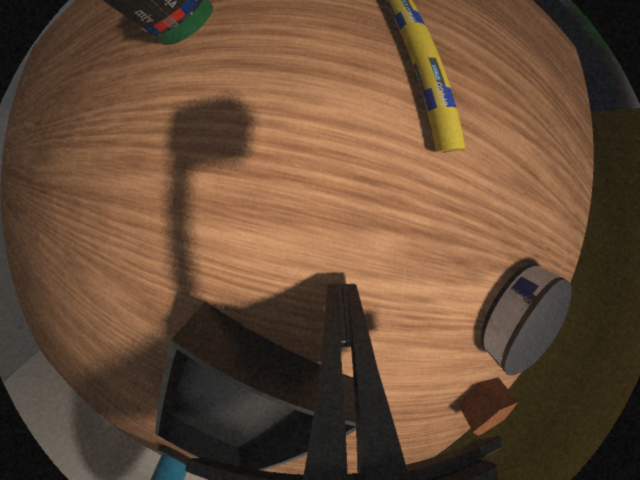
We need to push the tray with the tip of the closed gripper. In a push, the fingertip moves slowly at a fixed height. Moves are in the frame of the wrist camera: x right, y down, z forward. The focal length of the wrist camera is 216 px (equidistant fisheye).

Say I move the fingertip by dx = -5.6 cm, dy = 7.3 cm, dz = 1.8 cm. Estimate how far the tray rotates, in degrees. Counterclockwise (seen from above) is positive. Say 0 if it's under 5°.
0

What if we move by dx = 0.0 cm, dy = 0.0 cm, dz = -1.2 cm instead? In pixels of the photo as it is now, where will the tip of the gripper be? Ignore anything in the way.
[343, 293]

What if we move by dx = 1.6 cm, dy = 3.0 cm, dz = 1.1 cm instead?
[366, 332]

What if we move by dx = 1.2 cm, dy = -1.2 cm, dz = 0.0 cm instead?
[365, 263]

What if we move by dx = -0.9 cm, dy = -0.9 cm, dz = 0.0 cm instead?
[323, 270]

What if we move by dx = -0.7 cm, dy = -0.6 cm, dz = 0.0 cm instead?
[327, 275]

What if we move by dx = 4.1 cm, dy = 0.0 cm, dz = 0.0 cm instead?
[418, 284]
